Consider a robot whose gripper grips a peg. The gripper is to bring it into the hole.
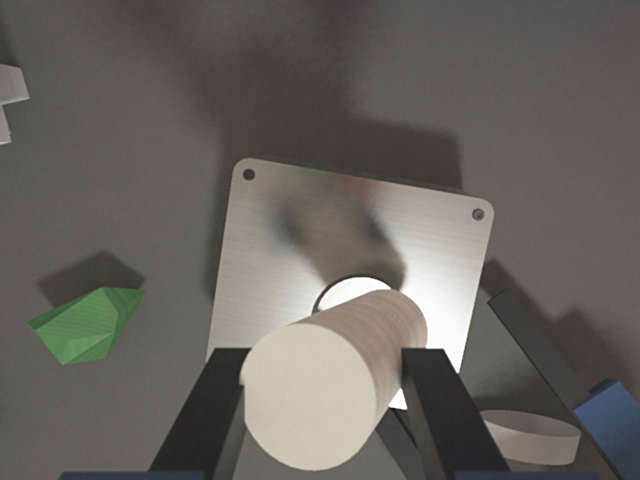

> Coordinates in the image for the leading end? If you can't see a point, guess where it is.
[384, 331]
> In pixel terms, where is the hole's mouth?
[360, 323]
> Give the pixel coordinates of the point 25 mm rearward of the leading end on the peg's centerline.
[365, 347]
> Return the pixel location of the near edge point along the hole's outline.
[351, 280]
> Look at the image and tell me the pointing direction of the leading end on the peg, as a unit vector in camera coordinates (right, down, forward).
[0.30, 0.00, 0.95]
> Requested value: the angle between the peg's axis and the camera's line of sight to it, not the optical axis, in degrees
15
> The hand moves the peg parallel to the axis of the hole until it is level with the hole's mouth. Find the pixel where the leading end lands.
[378, 310]
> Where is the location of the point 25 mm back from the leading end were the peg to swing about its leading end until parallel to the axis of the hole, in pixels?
[394, 364]
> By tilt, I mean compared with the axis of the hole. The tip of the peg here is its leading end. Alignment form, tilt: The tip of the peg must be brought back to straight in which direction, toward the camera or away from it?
The tip must be brought back 14° toward the camera.
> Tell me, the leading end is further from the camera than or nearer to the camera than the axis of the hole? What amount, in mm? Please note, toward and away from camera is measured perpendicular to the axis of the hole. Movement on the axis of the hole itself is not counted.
3.1 mm nearer
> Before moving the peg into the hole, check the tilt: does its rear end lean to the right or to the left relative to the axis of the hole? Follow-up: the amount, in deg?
15 degrees left
